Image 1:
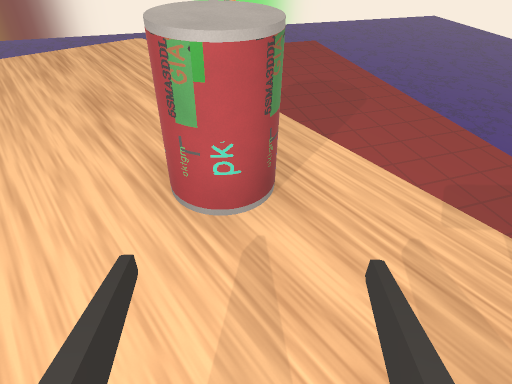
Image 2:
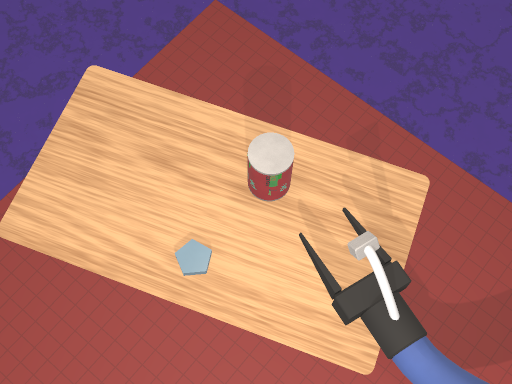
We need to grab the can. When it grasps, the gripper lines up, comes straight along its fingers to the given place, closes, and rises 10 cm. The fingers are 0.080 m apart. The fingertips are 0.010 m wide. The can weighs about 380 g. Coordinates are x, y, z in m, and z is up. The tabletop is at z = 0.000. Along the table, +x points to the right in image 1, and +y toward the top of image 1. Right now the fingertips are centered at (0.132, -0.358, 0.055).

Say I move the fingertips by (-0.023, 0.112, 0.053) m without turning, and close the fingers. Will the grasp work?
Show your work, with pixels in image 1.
Open fingertips: (131, 20) and (289, 24)
Their height above the table: 0.108 m
Way in: clear.
The fingers overlap it by 0.026 m from their tips.
Width at the pads: 0.069 m
Once gripped, the pads press on it about 20° from head-on.
Weight: about 380 g
Center of mass: (220, 110)
The pads can hold that.
Answer: Yes.
